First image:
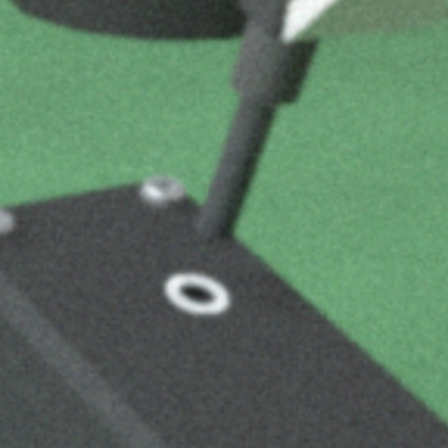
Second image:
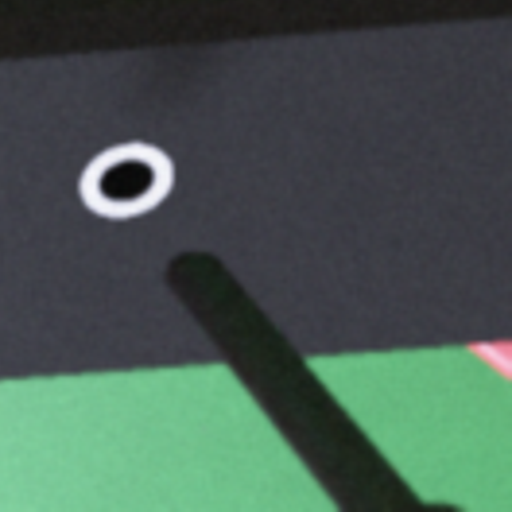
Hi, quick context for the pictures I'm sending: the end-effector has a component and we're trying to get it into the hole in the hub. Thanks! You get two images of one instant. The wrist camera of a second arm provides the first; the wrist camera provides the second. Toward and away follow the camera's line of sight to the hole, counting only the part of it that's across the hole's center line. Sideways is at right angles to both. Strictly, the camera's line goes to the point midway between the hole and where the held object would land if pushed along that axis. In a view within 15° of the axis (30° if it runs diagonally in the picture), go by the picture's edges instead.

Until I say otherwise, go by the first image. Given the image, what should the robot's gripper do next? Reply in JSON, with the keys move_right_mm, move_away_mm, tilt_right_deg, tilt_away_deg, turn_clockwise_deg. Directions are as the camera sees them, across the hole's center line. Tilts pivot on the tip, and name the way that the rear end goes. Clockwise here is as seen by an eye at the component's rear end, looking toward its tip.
{"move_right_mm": 0.4, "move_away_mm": -0.4, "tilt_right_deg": 0, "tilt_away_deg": 1, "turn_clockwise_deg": 0}
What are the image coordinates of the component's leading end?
(213, 234)
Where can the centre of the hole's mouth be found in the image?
(197, 294)
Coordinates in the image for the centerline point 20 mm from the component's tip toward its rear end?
(270, 70)
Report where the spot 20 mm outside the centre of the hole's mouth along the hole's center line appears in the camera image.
(251, 136)
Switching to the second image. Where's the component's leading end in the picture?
(187, 267)
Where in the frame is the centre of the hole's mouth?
(126, 180)
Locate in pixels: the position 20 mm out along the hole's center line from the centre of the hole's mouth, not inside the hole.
(340, 445)
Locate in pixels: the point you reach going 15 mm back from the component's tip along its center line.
(368, 491)
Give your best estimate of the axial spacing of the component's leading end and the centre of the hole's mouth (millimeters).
7.6 mm
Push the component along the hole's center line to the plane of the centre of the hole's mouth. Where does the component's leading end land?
(118, 181)
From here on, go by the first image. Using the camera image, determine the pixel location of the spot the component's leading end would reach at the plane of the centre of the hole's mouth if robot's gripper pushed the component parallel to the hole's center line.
(193, 291)
